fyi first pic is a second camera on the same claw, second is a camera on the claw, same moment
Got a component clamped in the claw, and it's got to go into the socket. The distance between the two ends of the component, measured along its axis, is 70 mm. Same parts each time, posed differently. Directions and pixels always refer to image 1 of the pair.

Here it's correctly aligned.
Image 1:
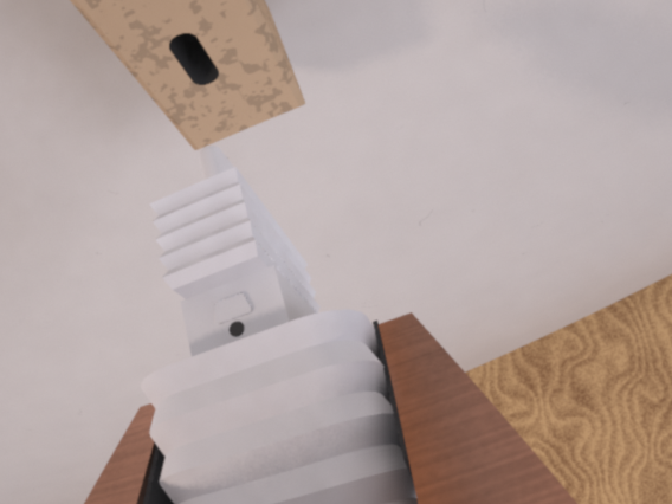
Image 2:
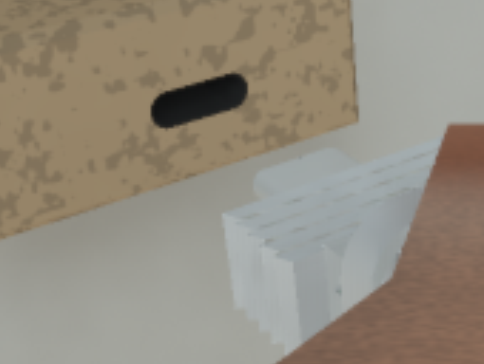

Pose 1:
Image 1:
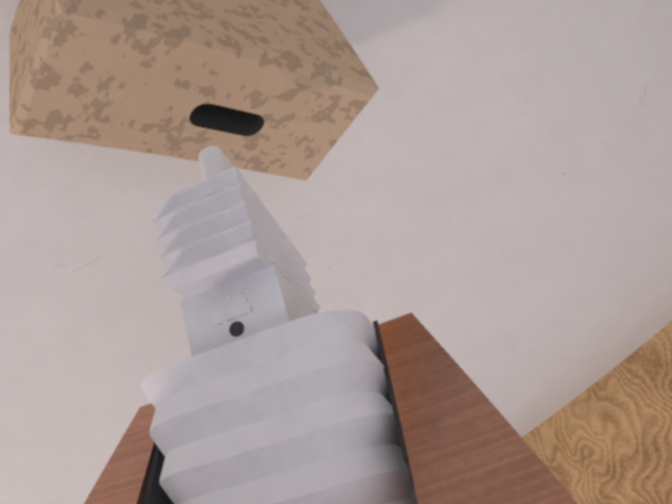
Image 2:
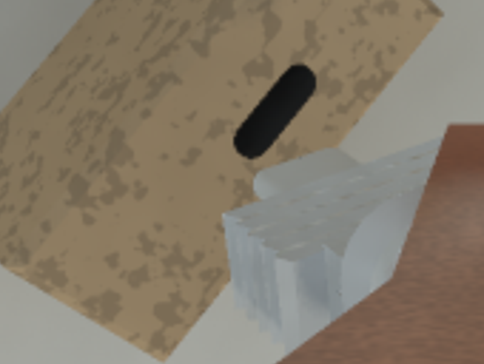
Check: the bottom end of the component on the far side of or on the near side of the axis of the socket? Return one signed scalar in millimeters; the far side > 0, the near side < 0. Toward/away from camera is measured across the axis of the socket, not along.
-3.2

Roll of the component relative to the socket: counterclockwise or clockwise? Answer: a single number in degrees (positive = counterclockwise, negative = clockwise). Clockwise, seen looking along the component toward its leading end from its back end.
-38

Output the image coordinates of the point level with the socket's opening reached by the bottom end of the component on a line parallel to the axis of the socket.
x=203, y=116

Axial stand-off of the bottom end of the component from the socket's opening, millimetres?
13.9 mm

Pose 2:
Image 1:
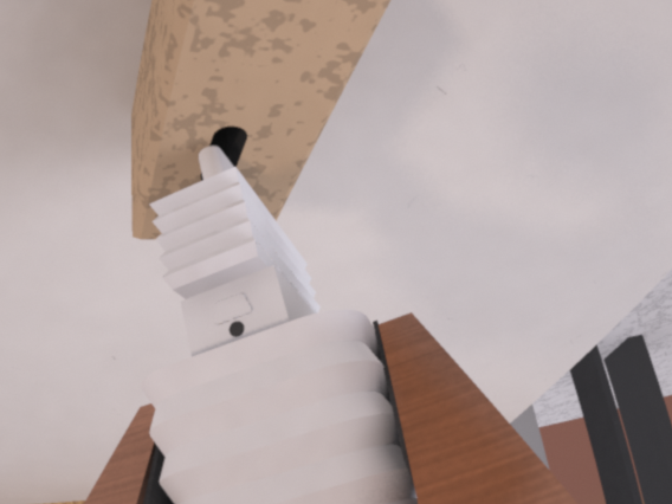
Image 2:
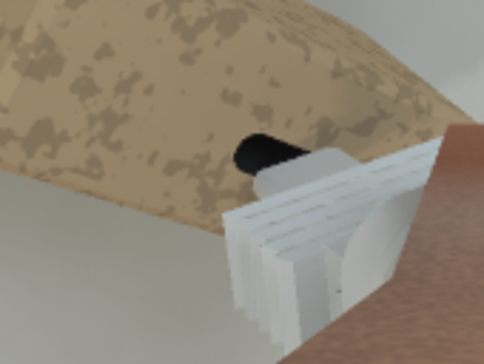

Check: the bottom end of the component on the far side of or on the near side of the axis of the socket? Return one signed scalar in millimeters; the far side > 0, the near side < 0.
1.8

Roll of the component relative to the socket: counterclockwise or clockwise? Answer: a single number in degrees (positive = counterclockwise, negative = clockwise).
36

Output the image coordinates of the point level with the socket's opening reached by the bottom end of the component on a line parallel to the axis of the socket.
x=220, y=164

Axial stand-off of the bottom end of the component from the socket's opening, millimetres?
0.7 mm

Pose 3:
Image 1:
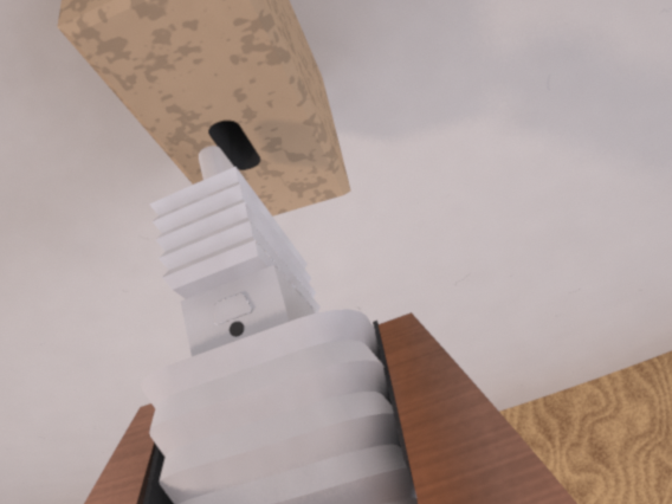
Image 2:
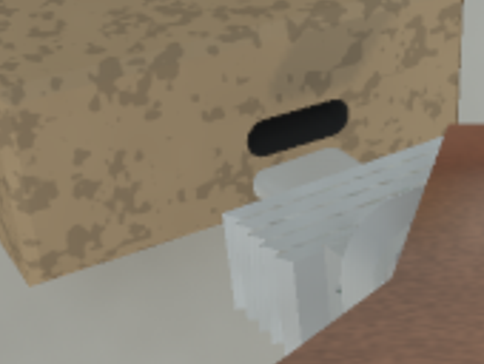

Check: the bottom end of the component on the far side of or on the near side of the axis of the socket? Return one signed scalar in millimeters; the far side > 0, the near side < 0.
-3.5

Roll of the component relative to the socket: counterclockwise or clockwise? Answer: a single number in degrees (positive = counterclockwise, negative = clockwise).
0

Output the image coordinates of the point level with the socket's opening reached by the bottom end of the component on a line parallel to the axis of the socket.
x=217, y=136

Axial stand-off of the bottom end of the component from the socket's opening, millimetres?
7.2 mm

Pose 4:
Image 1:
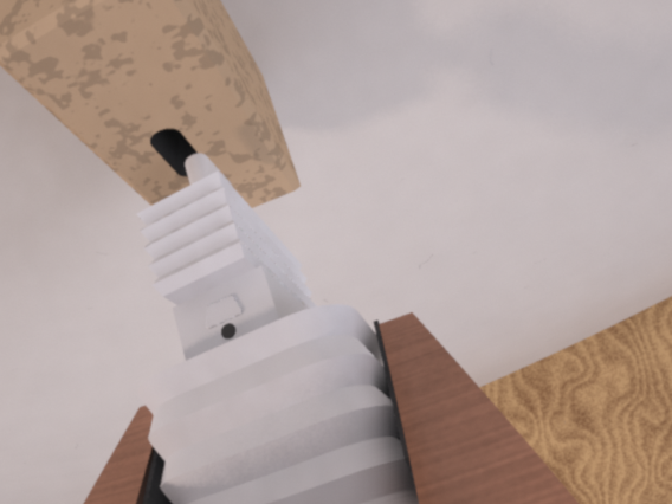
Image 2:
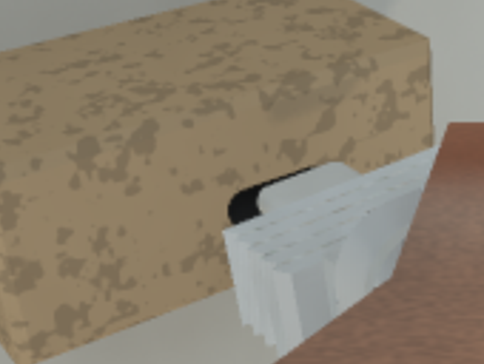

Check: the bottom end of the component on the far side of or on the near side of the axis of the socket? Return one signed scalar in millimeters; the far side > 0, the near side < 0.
-1.4

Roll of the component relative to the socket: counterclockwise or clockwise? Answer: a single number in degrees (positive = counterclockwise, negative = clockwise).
2

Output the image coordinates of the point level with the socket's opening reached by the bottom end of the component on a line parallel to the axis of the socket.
x=201, y=143

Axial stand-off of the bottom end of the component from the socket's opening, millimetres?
7.3 mm
